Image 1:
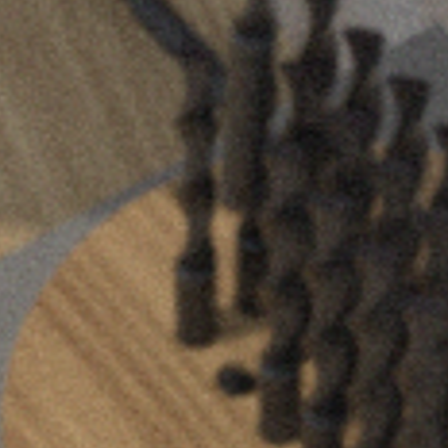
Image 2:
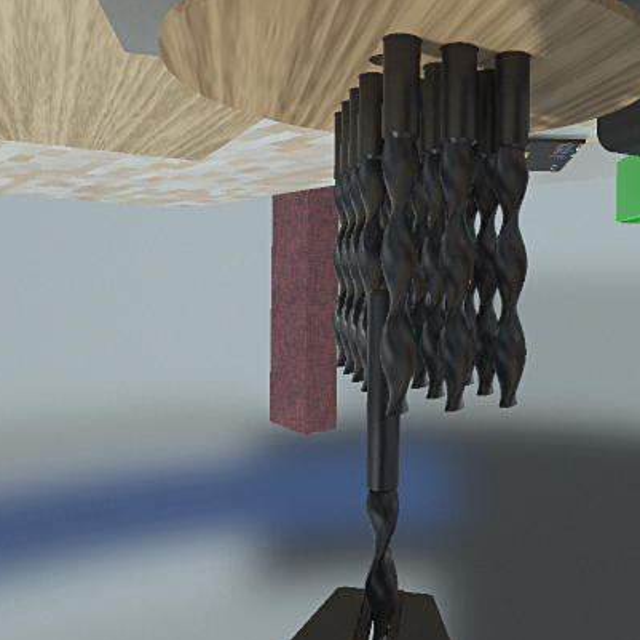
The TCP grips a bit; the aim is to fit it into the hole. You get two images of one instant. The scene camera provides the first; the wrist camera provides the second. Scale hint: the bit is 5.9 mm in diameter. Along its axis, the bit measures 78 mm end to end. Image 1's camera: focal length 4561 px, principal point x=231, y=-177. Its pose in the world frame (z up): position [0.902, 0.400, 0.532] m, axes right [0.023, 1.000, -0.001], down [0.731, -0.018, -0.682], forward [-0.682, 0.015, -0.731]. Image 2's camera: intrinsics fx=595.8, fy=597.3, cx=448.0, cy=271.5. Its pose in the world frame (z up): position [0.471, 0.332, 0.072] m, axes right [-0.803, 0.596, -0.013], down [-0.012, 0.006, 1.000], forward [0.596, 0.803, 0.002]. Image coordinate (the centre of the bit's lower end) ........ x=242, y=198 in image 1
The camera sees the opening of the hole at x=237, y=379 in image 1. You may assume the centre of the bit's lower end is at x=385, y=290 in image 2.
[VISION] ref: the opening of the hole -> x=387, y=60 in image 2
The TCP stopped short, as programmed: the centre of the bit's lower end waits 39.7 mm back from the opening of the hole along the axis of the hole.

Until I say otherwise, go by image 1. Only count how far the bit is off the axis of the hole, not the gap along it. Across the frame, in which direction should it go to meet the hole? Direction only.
left
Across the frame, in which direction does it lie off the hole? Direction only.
right
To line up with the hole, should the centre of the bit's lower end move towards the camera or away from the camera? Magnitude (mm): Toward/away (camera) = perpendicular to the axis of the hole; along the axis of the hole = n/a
Away, 0.4 mm
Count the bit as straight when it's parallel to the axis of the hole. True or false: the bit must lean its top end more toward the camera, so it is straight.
False
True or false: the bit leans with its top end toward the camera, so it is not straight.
True
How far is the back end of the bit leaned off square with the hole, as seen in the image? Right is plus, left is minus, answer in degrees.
2°
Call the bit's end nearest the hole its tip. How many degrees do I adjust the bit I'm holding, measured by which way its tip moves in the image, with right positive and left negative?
2°
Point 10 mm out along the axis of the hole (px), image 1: x=237, y=334
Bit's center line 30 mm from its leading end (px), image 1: x=252, y=53
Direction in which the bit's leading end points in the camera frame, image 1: [-0.04, 0.66, 0.75]
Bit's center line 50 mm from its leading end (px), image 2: x=381, y=569
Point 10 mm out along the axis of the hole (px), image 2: x=386, y=118
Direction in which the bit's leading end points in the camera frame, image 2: [0.02, -1.00, -0.05]
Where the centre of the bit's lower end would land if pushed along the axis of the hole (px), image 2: x=388, y=62
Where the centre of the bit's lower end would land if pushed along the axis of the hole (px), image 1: x=242, y=381
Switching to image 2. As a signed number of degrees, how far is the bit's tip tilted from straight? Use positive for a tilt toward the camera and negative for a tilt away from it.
+3°
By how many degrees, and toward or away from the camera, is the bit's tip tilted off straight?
3 degrees, toward the camera.
